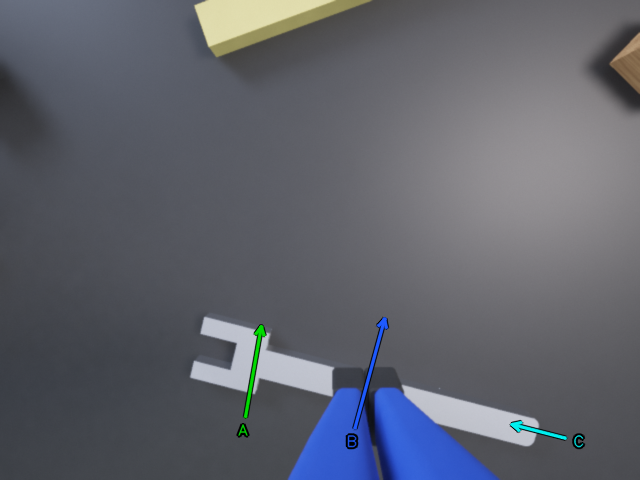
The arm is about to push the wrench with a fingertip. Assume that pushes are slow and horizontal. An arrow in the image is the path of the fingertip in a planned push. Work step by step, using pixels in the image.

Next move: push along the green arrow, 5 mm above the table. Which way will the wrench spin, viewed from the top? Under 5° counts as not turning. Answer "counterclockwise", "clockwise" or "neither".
Center of mass: (350, 382)
Path: (245, 416) to (261, 326)
Looking along the push, its line passes 73 mm left of the center of mass.
Pushing on the left turns it clockwise.
Answer: clockwise
